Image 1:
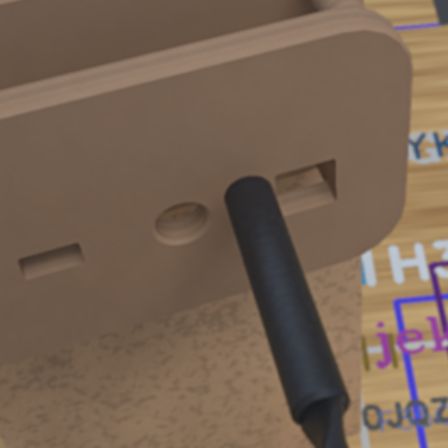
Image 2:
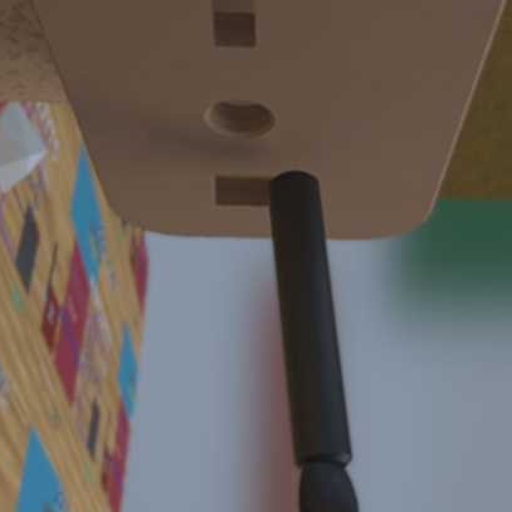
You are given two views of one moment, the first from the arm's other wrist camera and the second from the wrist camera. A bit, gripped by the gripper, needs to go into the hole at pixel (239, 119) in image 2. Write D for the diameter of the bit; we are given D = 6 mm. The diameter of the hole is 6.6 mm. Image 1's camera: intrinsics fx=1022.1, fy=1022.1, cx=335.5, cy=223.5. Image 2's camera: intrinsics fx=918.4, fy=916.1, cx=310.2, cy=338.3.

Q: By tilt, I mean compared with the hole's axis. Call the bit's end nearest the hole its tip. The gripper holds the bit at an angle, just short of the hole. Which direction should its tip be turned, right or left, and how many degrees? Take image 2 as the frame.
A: Right, 6 degrees
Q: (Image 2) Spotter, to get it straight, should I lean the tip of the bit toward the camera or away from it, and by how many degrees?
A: Toward the camera, 5°
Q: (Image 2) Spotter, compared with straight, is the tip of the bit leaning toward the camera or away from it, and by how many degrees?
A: Away from the camera, 5°
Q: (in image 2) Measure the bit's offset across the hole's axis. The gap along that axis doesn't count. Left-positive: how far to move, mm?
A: 6.0 mm
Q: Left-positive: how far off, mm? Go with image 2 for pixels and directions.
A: -6.0 mm
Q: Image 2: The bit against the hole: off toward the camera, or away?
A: away
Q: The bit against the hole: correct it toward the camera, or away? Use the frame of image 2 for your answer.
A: toward the camera
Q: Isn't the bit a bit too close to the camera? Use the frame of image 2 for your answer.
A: No
